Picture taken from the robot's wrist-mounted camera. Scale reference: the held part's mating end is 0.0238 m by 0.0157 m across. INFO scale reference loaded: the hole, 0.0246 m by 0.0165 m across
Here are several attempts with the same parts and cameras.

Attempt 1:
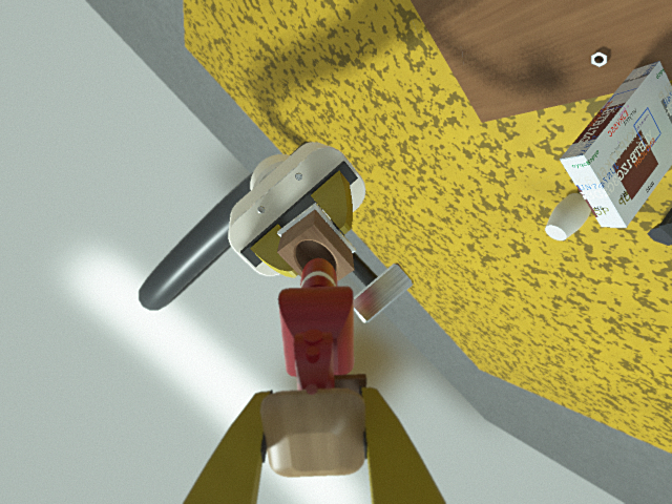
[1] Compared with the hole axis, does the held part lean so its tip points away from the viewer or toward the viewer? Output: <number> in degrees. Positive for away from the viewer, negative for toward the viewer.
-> -1
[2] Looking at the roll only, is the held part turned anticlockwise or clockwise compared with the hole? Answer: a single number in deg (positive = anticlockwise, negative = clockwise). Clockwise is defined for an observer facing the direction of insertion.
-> -37
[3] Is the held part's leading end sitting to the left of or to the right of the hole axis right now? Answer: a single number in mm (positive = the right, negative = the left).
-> 2
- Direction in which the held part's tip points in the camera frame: [-0.02, -0.47, 0.88]

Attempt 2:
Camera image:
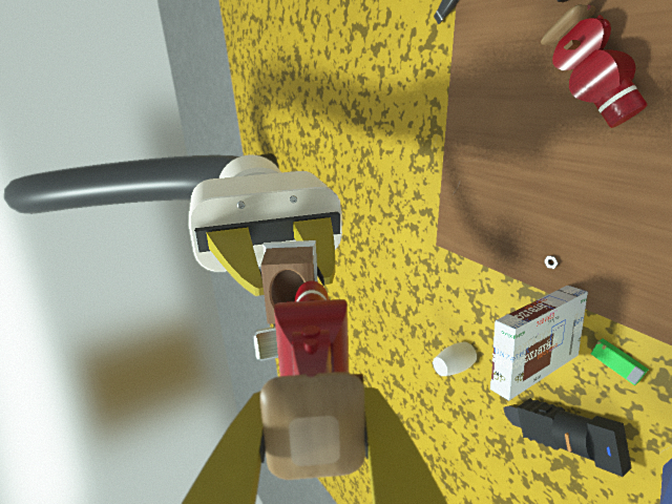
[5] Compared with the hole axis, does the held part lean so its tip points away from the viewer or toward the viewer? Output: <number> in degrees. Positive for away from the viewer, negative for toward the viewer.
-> 6
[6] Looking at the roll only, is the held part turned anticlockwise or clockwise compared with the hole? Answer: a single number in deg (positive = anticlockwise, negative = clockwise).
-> 0
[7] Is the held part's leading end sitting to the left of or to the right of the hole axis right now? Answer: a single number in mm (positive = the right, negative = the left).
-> 11
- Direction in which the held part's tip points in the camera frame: [-0.07, -0.29, 0.95]

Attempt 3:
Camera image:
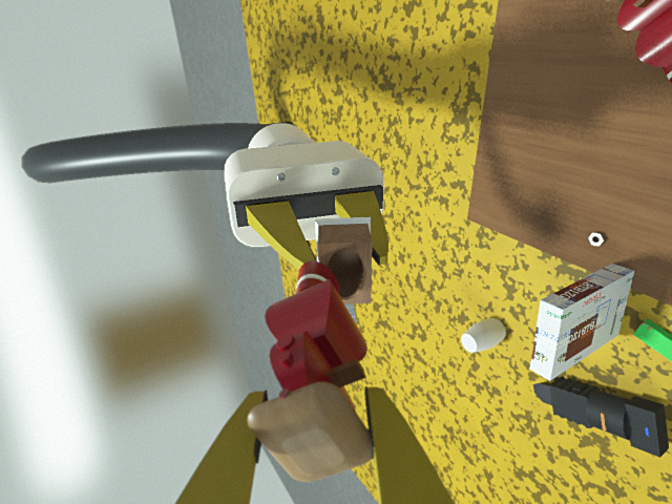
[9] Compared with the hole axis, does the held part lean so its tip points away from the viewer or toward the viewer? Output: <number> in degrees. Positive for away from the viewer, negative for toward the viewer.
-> 0
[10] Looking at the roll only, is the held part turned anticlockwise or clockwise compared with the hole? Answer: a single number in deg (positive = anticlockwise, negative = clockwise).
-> 25
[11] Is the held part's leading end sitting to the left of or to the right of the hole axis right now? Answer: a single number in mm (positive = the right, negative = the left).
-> -12
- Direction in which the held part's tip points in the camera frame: [-0.02, -0.46, 0.89]

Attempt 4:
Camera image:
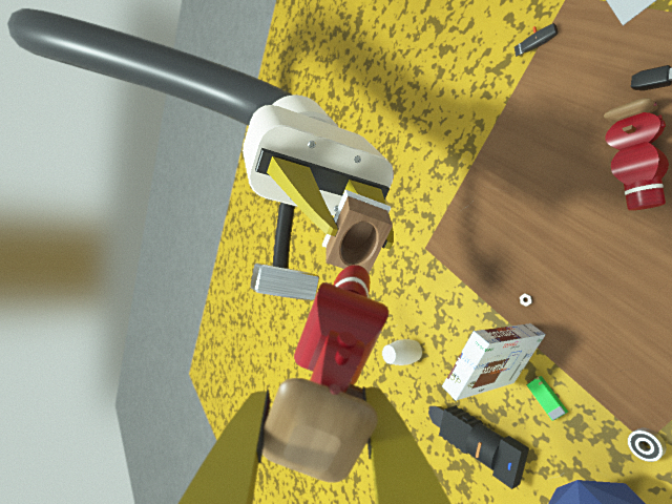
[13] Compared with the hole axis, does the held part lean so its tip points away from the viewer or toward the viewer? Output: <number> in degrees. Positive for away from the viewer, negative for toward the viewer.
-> 3
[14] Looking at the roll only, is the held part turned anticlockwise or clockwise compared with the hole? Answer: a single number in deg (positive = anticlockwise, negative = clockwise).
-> 3
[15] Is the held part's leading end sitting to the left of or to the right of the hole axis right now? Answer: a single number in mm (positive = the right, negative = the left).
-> -6
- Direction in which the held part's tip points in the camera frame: [0.15, -0.42, 0.89]

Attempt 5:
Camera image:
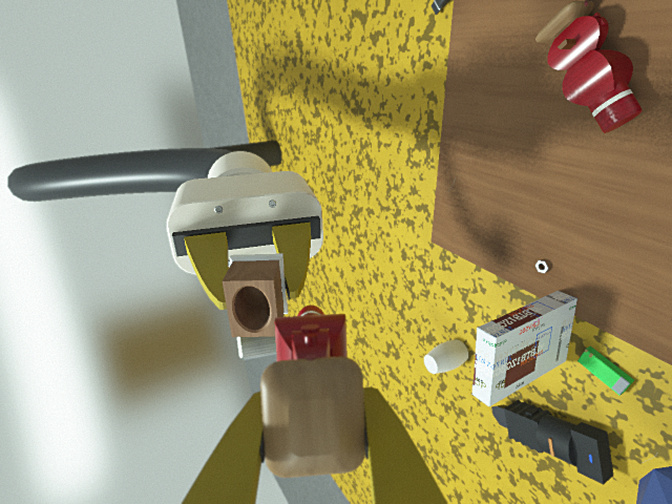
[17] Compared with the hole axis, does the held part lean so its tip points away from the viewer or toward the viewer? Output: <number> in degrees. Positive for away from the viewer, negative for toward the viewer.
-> 20
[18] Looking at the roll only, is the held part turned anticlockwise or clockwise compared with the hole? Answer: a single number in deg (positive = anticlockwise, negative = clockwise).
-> 0
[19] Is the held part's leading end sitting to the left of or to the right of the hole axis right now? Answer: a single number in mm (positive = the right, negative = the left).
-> 29
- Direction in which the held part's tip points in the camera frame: [-0.07, -0.10, 0.99]

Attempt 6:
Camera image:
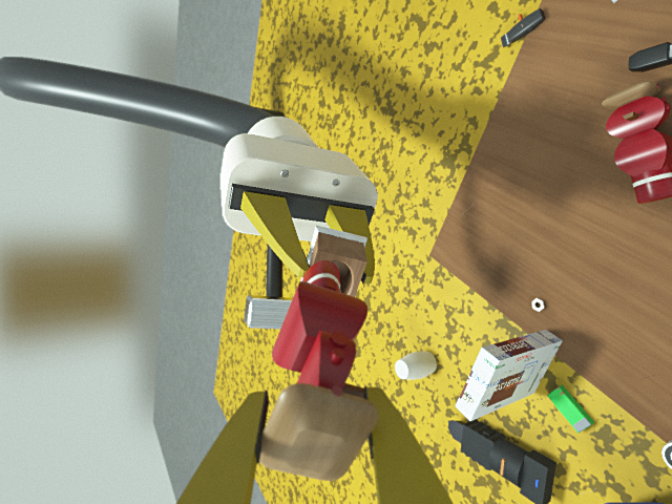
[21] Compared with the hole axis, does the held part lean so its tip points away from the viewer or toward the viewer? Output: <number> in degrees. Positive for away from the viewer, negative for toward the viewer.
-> 0
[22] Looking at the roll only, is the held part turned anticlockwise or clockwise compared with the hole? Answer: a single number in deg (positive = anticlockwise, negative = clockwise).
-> -6
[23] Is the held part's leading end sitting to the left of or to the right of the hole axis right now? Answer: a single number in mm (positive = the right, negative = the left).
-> -6
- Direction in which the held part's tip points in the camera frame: [-0.02, -0.46, 0.89]

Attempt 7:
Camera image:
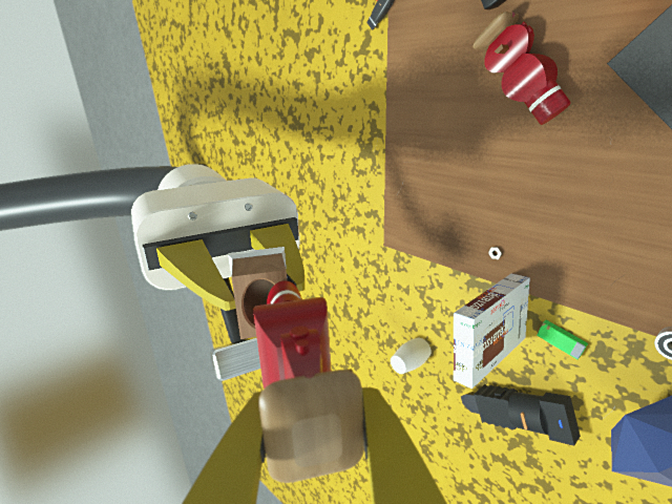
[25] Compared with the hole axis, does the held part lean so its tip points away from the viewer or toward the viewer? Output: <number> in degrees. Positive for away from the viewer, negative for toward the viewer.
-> 4
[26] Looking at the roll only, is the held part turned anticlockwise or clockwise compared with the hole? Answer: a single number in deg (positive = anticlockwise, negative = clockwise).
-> 0
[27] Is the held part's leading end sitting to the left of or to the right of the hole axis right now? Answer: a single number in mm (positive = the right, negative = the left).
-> 9
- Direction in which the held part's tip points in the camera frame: [-0.22, -0.30, 0.93]

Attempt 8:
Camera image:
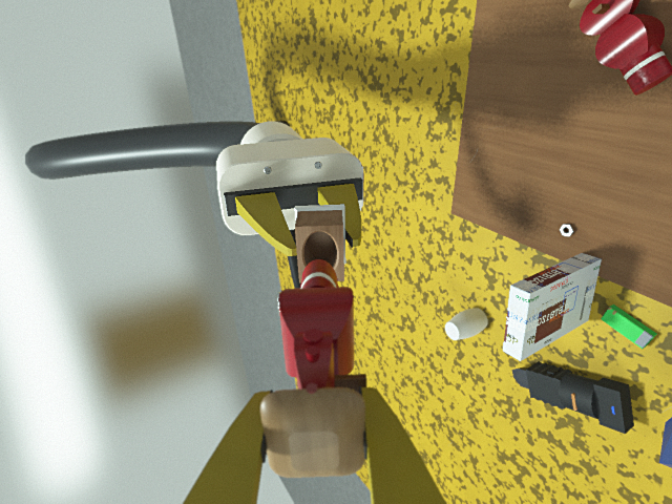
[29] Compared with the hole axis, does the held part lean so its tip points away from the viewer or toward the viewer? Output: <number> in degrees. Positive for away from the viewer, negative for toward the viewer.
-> 0
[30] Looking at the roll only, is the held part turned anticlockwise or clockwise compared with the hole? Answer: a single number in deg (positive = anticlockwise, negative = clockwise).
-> 0
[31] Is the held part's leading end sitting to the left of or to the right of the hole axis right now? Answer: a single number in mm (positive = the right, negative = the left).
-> 0
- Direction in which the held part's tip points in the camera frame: [-0.02, -0.46, 0.89]
